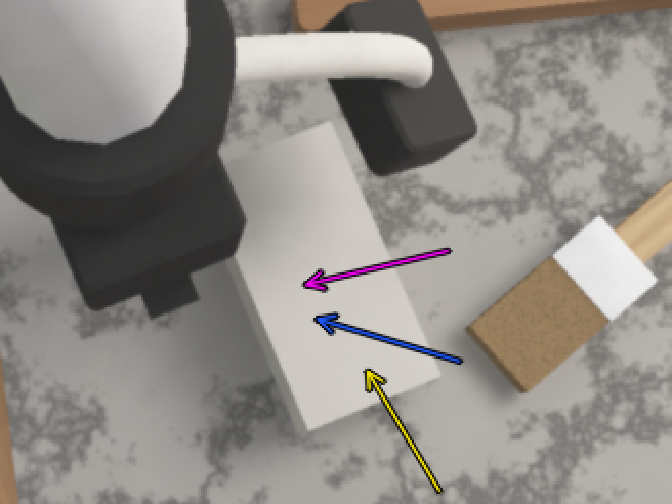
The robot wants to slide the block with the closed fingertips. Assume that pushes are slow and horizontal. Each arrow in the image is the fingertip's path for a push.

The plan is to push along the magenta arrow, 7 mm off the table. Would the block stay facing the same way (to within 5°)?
Yes
